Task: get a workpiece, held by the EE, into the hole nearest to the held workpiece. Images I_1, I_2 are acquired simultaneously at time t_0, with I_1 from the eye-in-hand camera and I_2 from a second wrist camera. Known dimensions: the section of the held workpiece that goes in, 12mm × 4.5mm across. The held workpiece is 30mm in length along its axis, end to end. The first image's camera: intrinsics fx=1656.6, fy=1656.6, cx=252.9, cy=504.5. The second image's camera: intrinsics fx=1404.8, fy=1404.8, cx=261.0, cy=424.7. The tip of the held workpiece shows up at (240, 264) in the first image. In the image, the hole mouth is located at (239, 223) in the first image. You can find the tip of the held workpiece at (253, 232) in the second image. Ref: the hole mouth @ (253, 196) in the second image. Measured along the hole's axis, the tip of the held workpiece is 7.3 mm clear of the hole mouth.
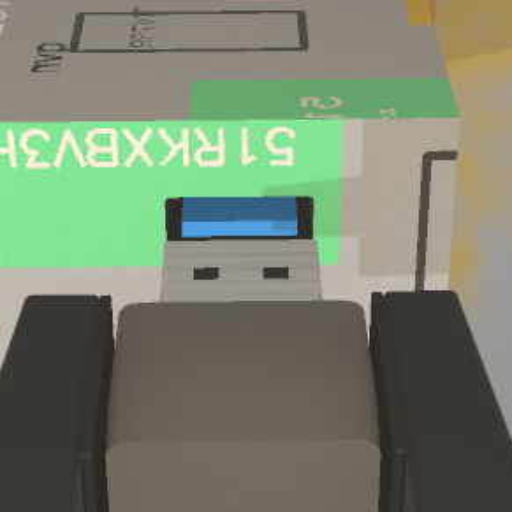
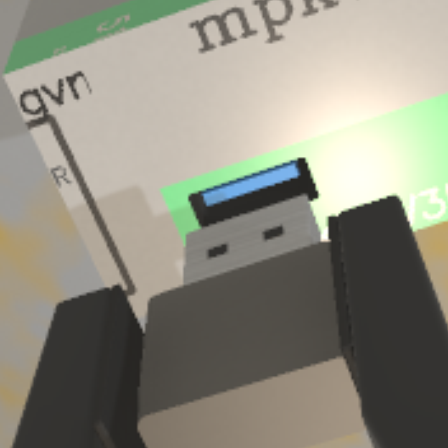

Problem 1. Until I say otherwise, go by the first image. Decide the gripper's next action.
It's lined up and straight, so slide it straight in.
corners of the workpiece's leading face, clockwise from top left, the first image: (163, 239), (317, 237), (316, 288), (166, 290)
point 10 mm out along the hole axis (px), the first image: (240, 281)
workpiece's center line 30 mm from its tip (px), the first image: (243, 483)
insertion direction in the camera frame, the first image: [-0.01, -0.59, 0.81]
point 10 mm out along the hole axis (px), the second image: (254, 245)
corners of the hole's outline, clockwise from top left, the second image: (186, 195), (304, 156), (320, 197), (203, 235)
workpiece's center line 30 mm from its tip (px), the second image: (256, 419)
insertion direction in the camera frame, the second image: [-0.01, -0.59, 0.81]
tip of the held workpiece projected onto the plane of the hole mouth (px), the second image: (252, 197)
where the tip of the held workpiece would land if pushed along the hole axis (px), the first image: (240, 222)
